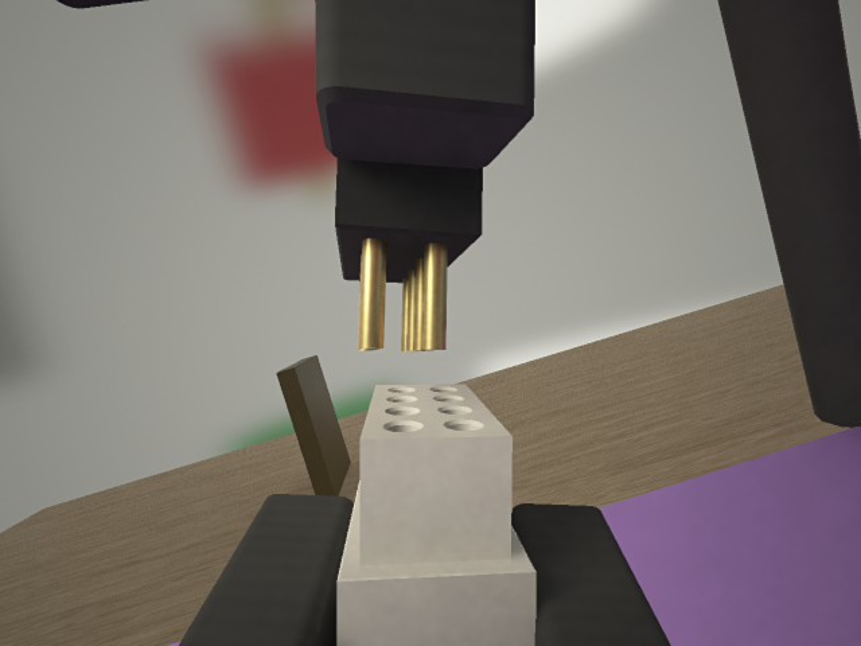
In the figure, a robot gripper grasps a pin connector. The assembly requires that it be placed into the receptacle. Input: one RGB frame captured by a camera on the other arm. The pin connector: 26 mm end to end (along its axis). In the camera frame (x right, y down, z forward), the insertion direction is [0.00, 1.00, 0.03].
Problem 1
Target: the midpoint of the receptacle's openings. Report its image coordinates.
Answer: (426, 404)
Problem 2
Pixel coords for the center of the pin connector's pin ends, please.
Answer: (394, 350)
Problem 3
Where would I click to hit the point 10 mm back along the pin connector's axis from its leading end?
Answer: (396, 251)
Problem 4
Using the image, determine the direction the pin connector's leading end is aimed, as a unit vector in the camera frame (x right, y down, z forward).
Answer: [-0.02, 1.00, -0.08]
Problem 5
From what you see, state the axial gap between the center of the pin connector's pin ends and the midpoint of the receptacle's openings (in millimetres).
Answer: 5.7
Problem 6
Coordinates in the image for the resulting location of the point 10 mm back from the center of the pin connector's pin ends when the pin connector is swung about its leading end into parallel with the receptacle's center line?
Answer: (394, 248)
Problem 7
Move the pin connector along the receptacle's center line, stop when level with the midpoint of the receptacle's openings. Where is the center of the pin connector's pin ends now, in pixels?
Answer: (394, 407)
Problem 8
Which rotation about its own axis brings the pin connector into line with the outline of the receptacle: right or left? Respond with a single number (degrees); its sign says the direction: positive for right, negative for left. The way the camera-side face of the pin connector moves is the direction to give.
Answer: -5.9
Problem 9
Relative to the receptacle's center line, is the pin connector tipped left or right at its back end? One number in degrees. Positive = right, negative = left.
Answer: 1.2
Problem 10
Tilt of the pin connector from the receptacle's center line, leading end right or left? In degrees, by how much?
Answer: 1.2 degrees left
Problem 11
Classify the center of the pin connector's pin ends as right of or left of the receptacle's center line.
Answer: Left
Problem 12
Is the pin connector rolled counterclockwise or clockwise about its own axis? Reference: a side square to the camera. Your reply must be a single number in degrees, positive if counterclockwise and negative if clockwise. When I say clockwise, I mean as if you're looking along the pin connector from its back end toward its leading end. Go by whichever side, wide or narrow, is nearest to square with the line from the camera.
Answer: 5.4
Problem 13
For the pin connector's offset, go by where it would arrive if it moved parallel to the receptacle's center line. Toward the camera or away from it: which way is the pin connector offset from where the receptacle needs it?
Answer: Toward
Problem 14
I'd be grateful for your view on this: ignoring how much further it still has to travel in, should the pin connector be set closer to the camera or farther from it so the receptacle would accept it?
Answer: farther
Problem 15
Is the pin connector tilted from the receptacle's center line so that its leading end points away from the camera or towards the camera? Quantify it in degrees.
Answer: 6.6 degrees towards
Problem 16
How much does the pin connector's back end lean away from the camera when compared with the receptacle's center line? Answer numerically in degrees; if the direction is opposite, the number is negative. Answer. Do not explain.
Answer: 6.6
